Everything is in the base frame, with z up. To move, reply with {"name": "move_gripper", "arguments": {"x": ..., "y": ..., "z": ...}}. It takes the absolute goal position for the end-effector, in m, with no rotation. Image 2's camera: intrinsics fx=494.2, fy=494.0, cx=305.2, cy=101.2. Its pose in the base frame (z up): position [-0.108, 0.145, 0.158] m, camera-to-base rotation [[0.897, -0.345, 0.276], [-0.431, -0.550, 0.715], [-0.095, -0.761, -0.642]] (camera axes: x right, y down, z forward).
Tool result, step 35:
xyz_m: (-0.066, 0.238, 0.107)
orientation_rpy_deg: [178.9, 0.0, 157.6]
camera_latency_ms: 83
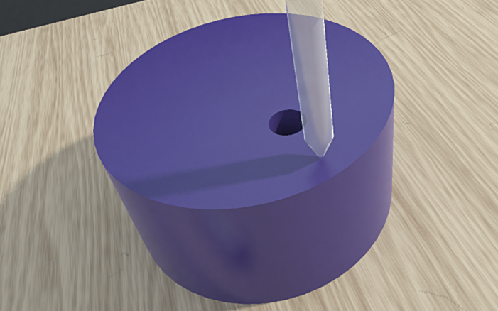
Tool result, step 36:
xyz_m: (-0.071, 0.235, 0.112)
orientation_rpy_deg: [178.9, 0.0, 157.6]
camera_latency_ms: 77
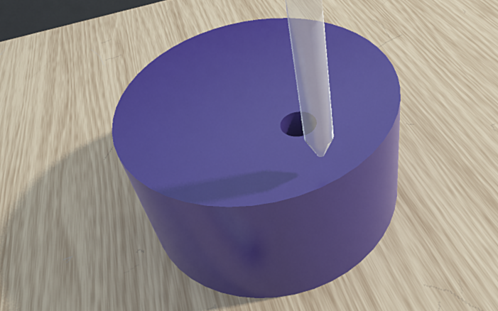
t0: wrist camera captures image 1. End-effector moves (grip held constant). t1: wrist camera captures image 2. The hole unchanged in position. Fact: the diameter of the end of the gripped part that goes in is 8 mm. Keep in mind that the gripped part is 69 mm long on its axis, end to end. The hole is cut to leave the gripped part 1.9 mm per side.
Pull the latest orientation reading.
[178.9, 0.0, 157.6]
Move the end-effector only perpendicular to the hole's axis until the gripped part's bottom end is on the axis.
{"name": "move_gripper", "arguments": {"x": -0.069, "y": 0.257, "z": 0.112}}
